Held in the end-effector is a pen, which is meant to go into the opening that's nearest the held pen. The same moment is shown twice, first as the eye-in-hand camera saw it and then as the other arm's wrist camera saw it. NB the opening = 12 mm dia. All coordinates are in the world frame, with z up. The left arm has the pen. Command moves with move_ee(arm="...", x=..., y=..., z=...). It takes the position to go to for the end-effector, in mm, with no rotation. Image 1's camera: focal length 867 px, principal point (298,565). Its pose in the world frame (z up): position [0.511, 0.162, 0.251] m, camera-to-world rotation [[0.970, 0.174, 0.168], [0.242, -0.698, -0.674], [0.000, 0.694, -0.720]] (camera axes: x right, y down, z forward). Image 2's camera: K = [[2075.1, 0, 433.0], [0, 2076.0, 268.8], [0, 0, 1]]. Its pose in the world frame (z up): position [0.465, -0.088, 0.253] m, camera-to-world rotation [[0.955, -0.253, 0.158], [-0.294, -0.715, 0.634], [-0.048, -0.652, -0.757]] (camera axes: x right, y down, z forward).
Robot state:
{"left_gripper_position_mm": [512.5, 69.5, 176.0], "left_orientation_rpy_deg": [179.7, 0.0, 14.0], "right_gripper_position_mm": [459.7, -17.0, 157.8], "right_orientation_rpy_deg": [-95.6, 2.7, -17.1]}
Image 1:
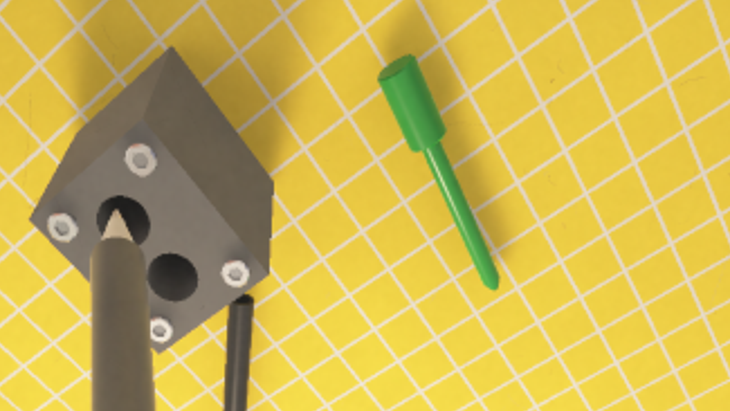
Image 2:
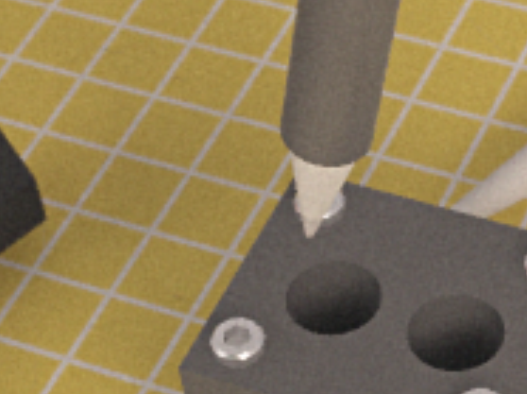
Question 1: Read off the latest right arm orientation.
[-95.6, 2.7, -17.1]

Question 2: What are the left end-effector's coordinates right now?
[512.5, 69.5, 176.0]

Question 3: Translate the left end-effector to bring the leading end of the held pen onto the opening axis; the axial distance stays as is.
move_ee(arm="left", x=513.6, y=64.5, z=176.0)
